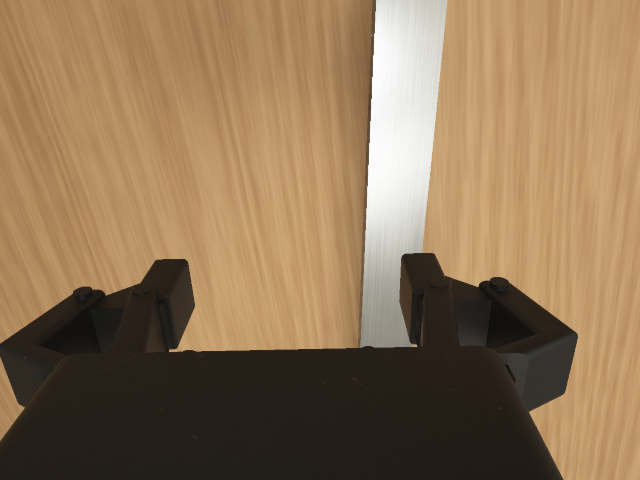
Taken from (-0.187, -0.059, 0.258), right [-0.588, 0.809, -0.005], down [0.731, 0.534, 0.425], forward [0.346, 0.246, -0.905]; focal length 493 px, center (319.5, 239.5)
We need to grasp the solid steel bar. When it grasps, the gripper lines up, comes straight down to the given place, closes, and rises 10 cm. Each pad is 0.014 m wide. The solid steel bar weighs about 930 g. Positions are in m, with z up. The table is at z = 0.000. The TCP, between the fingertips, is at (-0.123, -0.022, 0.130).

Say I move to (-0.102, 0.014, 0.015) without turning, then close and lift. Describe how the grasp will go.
A finger hits the solid steel bar on the way in.
